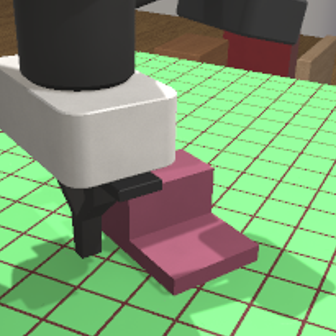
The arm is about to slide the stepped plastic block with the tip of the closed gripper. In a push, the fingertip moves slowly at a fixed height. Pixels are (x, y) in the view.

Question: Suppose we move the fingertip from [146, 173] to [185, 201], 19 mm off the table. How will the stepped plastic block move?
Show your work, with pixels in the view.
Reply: In the view, it goes mostly right.
The center of mass is at [166, 212].
The push's line passes above the center of mass.
Pushing right, above the center of mass, turns it clockwise.
Answer: It slides, and turns clockwise by about 20° (seen from above).
